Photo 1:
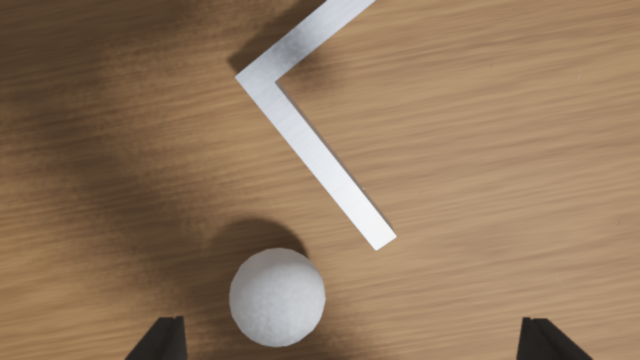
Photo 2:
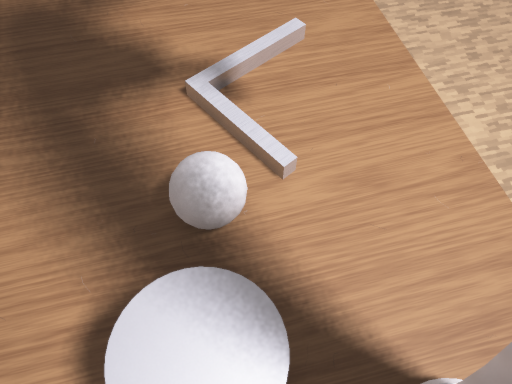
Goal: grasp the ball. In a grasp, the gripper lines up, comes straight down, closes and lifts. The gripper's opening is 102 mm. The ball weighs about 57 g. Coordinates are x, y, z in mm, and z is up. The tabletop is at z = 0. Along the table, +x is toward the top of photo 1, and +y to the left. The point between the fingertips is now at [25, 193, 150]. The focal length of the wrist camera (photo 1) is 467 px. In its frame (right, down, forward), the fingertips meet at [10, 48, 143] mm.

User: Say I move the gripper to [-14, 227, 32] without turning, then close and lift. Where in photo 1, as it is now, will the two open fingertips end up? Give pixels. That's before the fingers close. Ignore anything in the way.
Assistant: [189, 264] and [367, 264]

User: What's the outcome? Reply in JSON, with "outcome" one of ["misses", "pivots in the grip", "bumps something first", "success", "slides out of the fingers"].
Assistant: {"outcome": "slides out of the fingers"}

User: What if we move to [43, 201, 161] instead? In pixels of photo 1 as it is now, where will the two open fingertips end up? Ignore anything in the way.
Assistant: [139, 307] and [513, 307]

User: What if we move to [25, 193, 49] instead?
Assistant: [240, 212] and [438, 212]

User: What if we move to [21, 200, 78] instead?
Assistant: [214, 244] and [437, 244]
